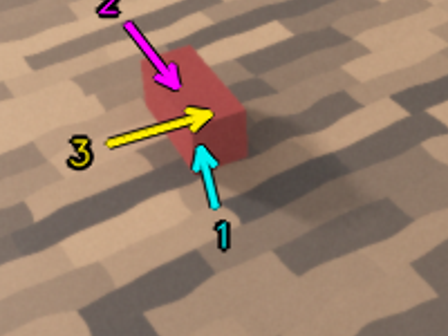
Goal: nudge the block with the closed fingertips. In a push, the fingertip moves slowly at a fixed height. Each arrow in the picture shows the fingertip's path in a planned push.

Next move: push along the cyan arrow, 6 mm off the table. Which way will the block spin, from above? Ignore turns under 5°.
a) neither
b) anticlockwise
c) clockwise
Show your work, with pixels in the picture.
The push goes from (215, 205) to (200, 149).
In the picture, it goes mostly up.
The center of mass is at (192, 107). Projected to the push's height, it's at (193, 119).
The push's line passes through the center of mass.
Pushing up, through the center of mass, slides it with almost no turn.
Answer: a
